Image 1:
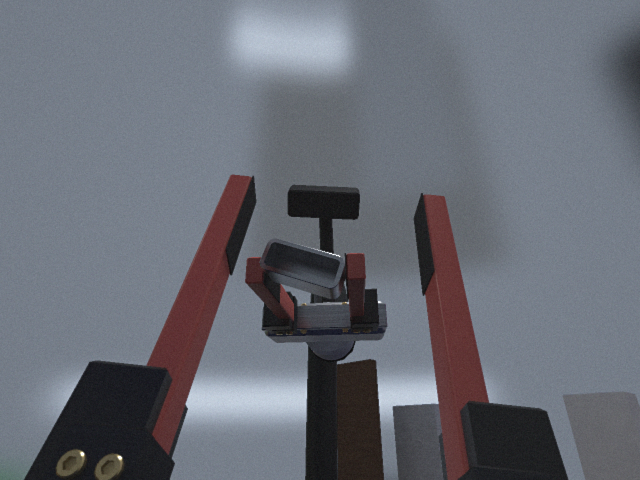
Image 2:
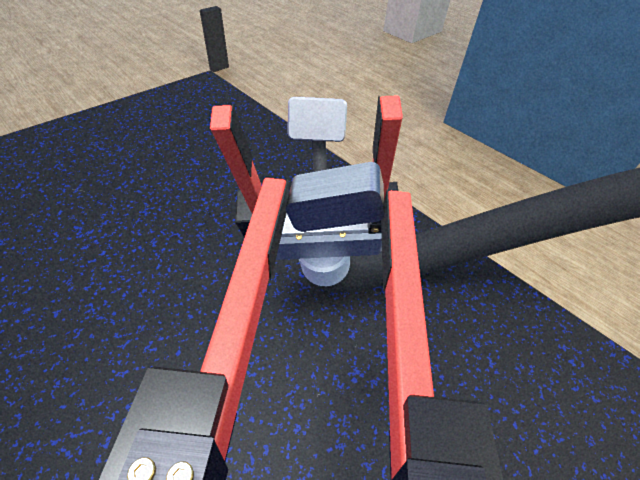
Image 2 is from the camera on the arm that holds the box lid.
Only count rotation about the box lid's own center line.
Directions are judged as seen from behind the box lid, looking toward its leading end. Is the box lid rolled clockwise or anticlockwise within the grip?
Anticlockwise

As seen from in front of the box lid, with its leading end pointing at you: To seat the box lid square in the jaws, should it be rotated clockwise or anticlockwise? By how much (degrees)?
Anticlockwise, 19°
